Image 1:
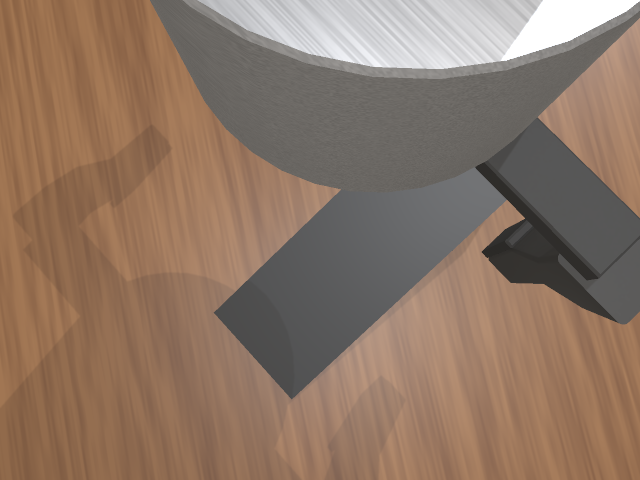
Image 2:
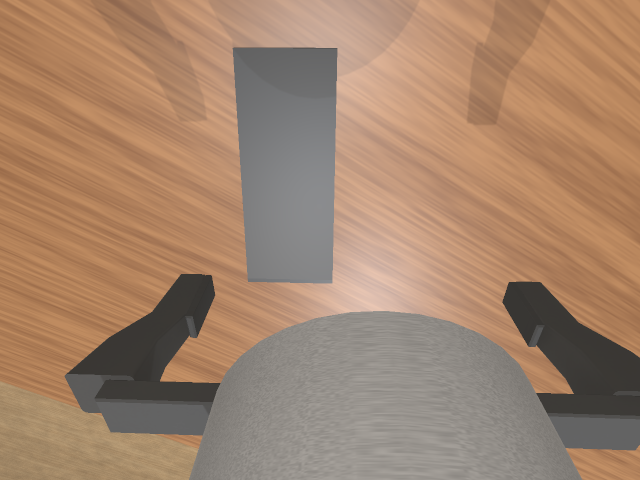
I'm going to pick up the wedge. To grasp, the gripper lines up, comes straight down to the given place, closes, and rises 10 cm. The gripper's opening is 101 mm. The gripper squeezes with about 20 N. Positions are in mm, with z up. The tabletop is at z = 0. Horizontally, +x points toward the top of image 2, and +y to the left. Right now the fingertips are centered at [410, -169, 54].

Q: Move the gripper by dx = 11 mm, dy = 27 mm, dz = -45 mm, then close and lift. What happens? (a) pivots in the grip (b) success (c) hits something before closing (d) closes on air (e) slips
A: b
